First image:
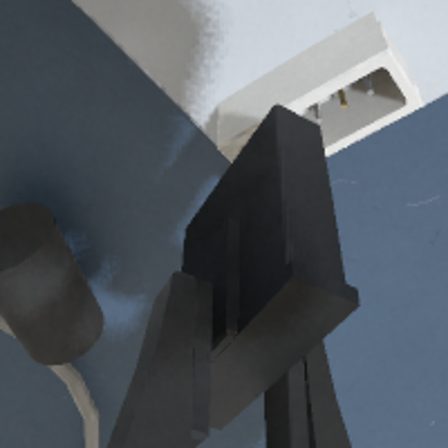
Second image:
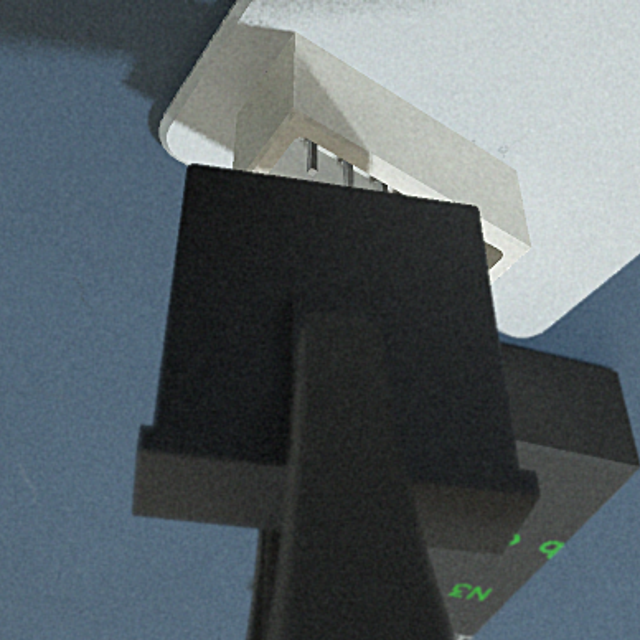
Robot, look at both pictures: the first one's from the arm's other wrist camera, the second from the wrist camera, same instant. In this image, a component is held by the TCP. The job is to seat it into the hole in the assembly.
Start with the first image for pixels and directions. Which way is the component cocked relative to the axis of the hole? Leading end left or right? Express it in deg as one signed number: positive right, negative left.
0
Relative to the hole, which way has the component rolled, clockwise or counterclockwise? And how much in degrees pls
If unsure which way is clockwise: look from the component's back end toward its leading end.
counterclockwise, 24 degrees
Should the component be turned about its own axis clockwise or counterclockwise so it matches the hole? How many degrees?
clockwise, 24 degrees
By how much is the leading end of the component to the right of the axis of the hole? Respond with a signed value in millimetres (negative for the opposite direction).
-10
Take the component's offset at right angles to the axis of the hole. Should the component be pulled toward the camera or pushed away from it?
pulled
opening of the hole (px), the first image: [320, 126]
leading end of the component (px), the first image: [248, 180]
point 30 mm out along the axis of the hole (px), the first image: [346, 285]
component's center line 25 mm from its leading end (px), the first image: [250, 333]
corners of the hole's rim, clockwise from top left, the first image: [233, 150], [384, 65], [409, 103], [262, 182]
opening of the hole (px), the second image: [385, 222]
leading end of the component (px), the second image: [328, 215]
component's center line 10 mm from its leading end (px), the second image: [329, 299]
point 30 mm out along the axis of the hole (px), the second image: [400, 477]
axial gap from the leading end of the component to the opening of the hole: 10 mm
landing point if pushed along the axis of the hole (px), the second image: [328, 145]
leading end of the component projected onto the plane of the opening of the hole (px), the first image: [247, 138]
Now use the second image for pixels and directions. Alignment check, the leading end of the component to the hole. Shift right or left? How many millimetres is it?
right, 5 mm
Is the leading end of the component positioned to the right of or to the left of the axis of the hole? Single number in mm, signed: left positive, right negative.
5
